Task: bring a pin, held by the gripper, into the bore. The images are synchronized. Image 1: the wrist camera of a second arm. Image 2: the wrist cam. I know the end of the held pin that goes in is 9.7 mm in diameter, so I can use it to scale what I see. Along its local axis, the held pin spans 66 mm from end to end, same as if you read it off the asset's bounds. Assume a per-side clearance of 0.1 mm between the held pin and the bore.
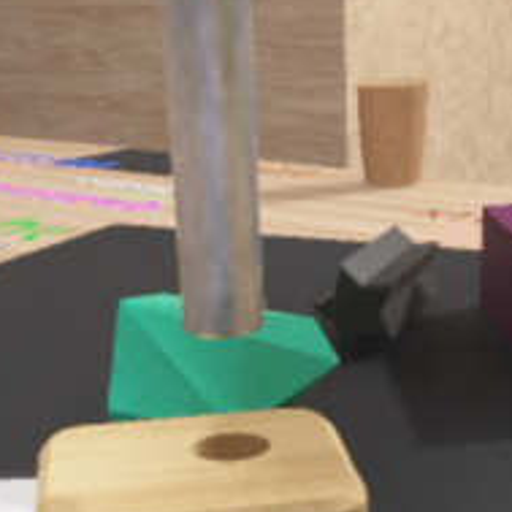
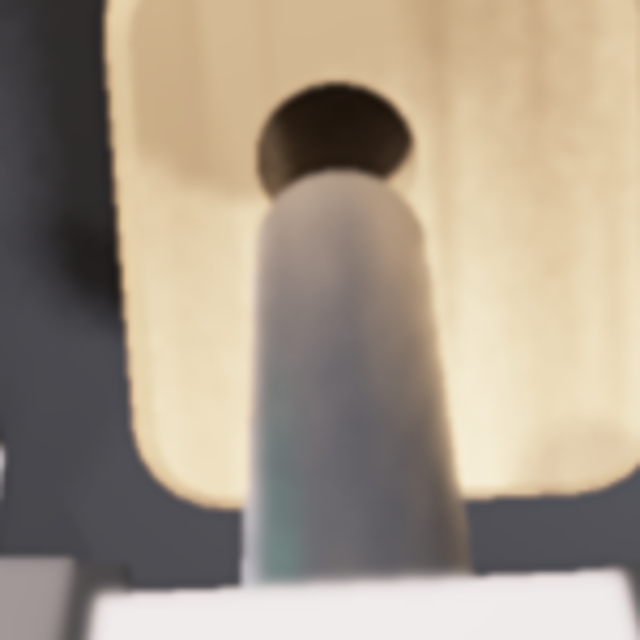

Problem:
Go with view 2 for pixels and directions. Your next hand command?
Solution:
It's lined up and straight, so slide it straight in.
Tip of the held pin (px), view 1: [223, 327]
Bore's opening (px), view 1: [231, 446]
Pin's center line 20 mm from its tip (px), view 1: [214, 153]
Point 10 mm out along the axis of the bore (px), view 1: [226, 369]
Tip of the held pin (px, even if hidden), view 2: [340, 251]
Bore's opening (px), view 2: [336, 158]
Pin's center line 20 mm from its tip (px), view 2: [348, 404]
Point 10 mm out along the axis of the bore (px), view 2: [338, 218]
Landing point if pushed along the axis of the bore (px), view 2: [336, 158]
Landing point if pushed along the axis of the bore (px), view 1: [231, 446]
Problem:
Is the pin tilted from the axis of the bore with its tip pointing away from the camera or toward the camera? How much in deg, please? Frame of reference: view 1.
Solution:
0°
